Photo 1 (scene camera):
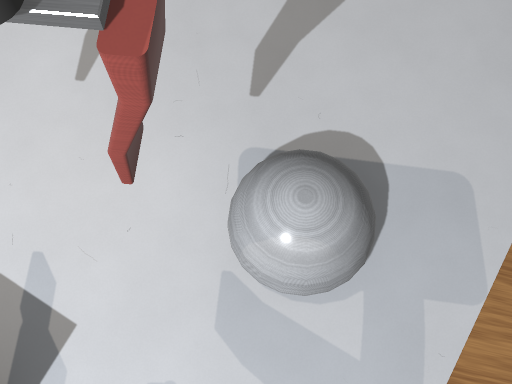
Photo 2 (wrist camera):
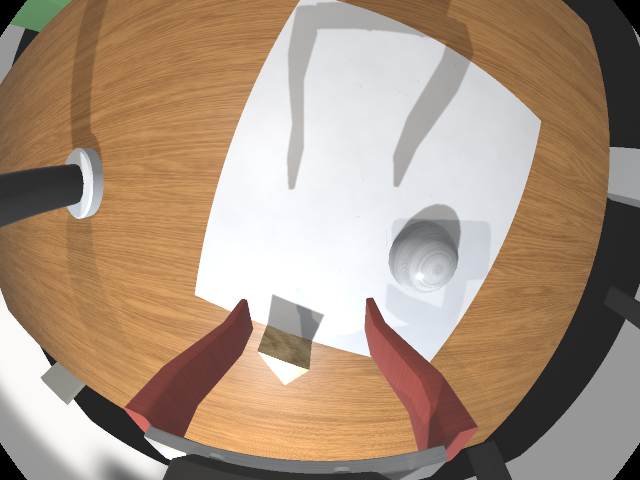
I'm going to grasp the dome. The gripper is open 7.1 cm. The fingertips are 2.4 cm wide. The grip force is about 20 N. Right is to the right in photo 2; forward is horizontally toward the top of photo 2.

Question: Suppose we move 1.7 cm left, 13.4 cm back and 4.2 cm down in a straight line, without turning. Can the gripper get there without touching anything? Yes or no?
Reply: Yes
